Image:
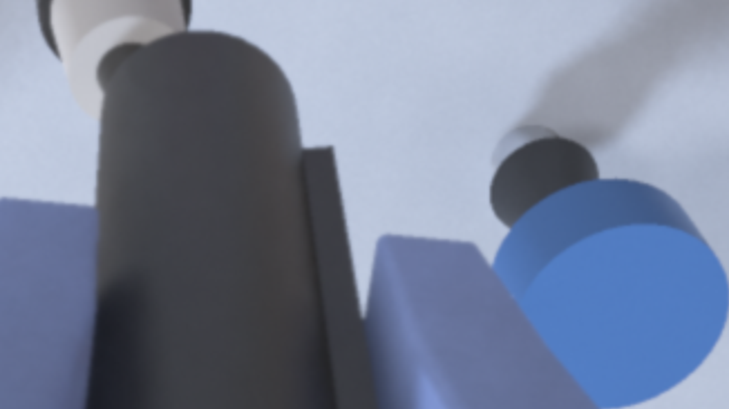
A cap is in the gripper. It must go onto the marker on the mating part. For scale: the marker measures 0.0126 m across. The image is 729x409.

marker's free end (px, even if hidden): [141, 117]
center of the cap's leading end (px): [199, 118]
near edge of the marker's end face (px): [136, 99]
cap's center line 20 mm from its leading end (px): [203, 238]
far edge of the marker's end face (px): [146, 135]
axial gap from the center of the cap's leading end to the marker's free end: 4.7 mm
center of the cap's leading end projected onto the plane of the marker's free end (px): [191, 92]
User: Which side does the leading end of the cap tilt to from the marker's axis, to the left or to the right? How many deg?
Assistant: right, 6 degrees
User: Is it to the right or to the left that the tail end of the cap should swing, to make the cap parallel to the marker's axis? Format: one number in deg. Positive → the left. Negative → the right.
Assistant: -6
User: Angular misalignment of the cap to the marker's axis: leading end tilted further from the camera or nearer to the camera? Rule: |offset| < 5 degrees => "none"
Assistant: none
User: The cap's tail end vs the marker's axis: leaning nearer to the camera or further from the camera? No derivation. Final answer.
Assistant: nearer
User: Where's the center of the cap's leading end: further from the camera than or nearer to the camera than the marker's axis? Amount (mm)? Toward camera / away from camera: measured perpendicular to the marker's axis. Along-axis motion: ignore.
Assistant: nearer, 1.1 mm
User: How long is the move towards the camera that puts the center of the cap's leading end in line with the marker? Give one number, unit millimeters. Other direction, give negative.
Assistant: -1.1
